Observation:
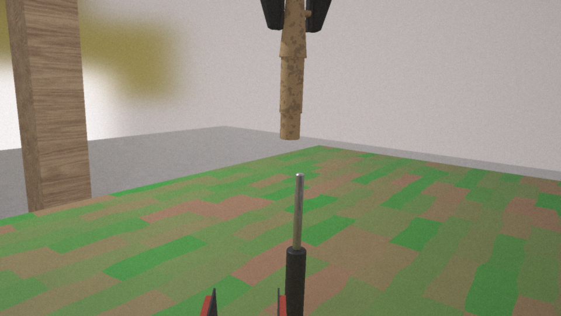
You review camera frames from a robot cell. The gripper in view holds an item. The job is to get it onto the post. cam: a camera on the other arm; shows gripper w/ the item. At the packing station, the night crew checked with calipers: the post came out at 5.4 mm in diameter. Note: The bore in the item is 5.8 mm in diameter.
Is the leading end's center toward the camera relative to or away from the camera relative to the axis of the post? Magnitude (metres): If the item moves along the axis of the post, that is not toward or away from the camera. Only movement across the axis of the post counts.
Unclear from this view: probably between 0.0020 m toward and 0.0090 m away. I'd look again from closer, or from another side.
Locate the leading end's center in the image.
(289, 138)
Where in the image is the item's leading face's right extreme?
(299, 139)
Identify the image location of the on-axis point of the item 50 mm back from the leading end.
(293, 51)
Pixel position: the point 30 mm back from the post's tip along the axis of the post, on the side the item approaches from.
(302, 124)
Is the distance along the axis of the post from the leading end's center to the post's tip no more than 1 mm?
No
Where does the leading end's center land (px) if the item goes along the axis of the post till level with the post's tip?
(288, 173)
